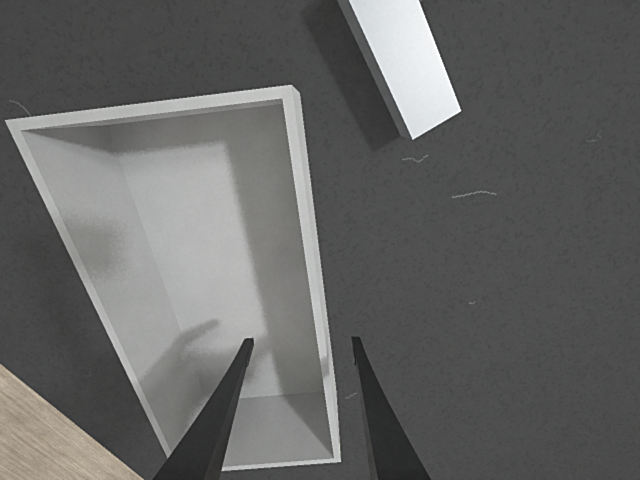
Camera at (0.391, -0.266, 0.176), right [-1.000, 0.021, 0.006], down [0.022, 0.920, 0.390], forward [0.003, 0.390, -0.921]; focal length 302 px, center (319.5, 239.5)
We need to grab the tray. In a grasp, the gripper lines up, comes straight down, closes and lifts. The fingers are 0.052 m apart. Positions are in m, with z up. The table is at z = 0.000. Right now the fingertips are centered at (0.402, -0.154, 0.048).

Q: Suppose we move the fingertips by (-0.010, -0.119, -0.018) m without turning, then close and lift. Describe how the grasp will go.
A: A finger hits the tray on the way in.

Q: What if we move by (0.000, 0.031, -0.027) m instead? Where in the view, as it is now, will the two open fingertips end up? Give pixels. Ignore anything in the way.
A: (267, 349) and (346, 348)

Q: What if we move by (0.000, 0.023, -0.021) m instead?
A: (264, 346) and (347, 345)
